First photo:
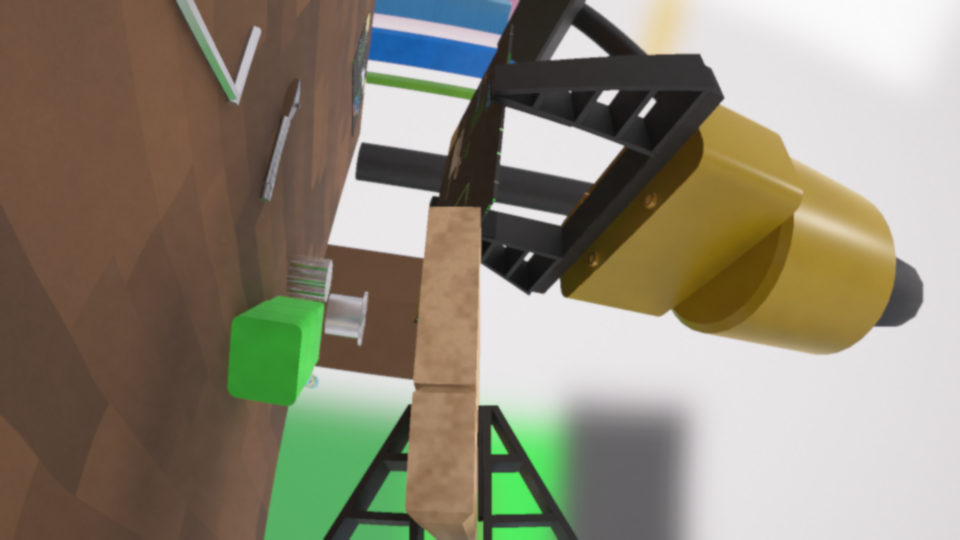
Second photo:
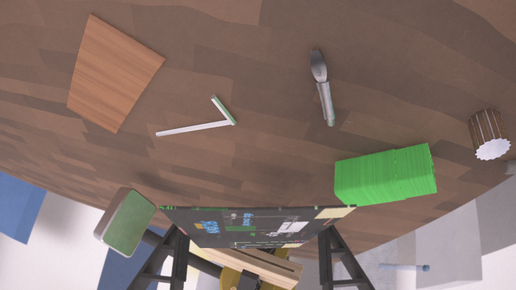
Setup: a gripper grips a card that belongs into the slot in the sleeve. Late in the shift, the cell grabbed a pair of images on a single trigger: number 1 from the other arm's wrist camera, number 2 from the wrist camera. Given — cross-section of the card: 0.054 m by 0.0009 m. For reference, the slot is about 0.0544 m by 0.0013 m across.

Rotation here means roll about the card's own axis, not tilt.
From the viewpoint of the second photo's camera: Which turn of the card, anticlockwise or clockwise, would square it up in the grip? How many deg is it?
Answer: Clockwise, 2°

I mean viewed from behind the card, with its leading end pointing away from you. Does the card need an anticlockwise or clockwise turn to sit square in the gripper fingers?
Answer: Clockwise

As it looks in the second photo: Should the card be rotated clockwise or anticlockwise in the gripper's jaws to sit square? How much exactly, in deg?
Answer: Clockwise, 2°
